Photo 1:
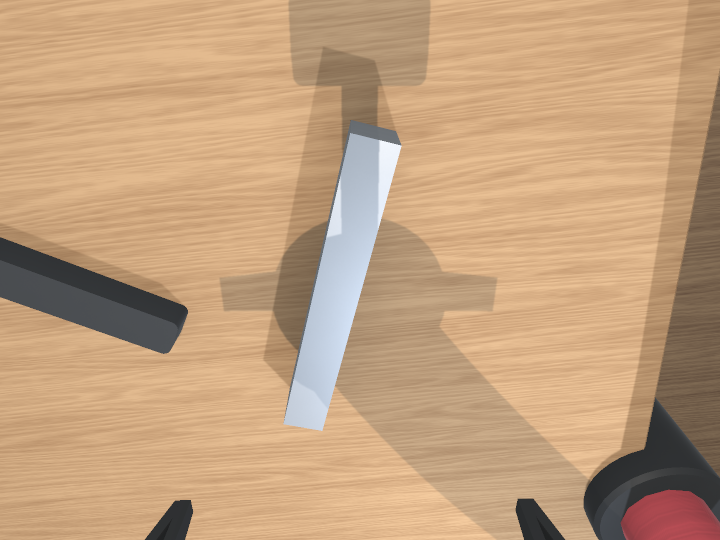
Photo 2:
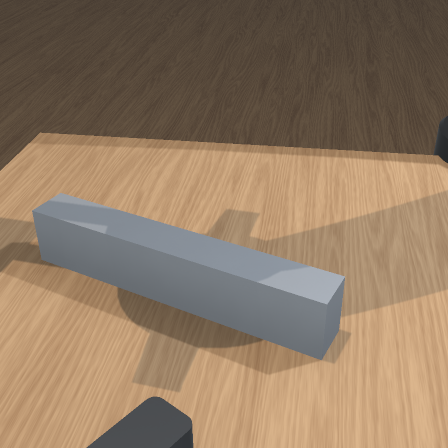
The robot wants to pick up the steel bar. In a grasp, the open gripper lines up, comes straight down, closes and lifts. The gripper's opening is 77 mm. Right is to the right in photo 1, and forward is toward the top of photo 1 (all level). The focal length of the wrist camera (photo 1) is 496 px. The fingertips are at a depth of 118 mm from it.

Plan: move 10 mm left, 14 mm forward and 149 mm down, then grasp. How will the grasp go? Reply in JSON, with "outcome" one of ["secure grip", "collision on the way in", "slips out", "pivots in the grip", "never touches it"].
{"outcome": "pivots in the grip"}

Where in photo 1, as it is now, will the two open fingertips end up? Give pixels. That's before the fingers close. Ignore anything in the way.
(255, 223) and (411, 223)
